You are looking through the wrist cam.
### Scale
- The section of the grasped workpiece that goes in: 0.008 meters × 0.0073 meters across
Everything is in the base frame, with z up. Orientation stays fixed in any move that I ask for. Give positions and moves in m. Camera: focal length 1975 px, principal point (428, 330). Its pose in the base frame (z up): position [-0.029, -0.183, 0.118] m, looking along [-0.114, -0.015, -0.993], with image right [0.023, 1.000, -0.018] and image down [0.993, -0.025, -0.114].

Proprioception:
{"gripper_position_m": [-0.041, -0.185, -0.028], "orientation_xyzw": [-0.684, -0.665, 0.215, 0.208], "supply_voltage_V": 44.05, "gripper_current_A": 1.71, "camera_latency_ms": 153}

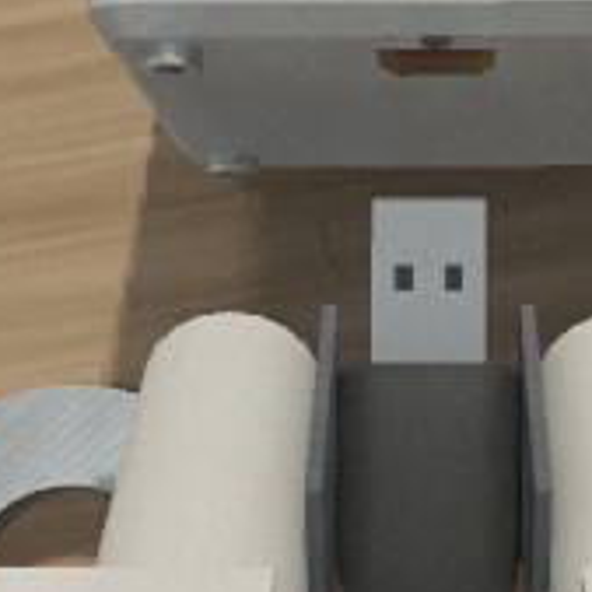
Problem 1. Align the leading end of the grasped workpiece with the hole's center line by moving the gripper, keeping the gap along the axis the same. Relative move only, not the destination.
[0.000, 0.001, 0.003]
